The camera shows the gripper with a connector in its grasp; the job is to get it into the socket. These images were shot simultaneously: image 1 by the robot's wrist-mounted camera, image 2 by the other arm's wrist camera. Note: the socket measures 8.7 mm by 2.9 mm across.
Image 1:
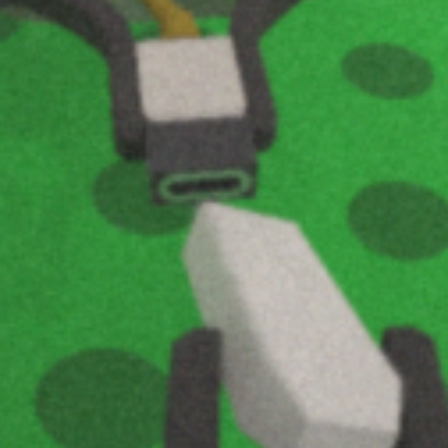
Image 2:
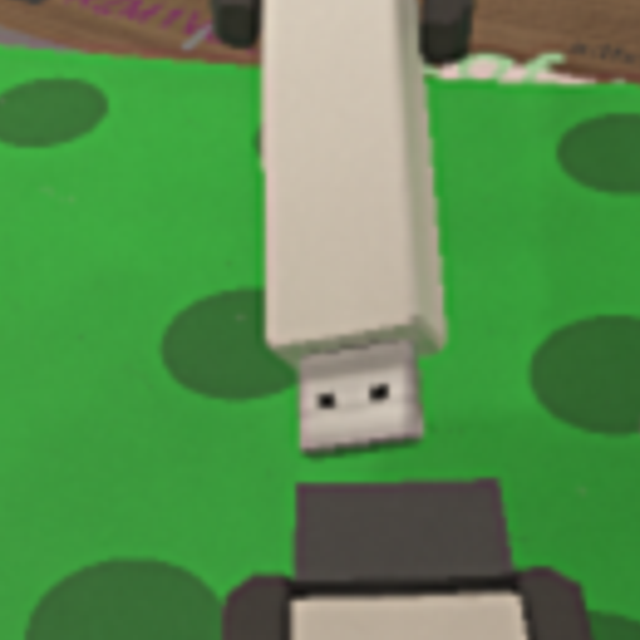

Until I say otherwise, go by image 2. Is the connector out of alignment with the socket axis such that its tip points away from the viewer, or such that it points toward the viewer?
Away
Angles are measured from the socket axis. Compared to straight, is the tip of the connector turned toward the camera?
No
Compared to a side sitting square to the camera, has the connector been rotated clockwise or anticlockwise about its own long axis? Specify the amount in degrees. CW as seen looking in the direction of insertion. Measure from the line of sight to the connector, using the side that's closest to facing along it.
19° clockwise
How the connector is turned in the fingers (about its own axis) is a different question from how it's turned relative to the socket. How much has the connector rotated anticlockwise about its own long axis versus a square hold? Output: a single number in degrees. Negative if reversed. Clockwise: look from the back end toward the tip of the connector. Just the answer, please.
-19
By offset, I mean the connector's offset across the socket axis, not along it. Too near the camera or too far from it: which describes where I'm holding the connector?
Too near the camera.
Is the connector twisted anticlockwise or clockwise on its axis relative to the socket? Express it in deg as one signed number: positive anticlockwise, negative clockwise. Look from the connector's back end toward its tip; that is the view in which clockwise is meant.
-23
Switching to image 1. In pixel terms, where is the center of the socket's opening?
(204, 185)
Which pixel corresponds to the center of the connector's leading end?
(228, 216)
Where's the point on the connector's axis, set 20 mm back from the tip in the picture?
(264, 292)
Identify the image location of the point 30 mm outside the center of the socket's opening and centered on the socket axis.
(246, 413)
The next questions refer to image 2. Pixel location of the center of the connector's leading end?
(361, 449)
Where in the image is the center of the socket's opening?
(395, 516)
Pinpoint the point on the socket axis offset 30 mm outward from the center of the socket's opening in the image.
(374, 246)
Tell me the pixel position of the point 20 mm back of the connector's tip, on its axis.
(349, 181)
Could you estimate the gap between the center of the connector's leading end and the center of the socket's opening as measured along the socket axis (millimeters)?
5.5
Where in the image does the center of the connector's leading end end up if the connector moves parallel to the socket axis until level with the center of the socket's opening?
(364, 509)
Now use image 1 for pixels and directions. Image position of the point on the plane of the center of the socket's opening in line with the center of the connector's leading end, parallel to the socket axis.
(221, 180)
